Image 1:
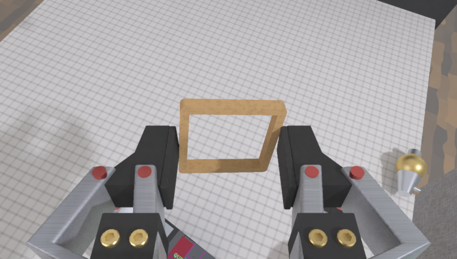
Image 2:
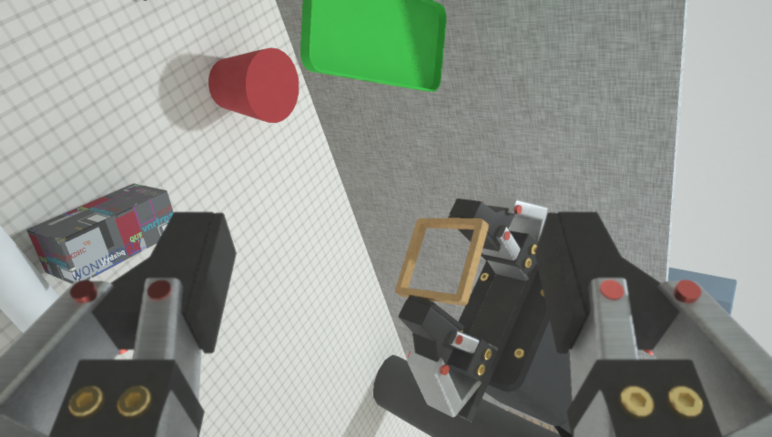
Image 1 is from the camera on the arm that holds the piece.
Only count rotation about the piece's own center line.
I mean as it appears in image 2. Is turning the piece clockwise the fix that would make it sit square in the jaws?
Yes

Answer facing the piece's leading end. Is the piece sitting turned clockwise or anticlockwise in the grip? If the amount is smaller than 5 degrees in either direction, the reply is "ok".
Anticlockwise

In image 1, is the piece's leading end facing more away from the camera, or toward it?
Away

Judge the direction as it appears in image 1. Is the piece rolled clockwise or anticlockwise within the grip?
Clockwise

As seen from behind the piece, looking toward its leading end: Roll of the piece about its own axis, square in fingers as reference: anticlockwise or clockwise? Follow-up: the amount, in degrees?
7.0 degrees clockwise
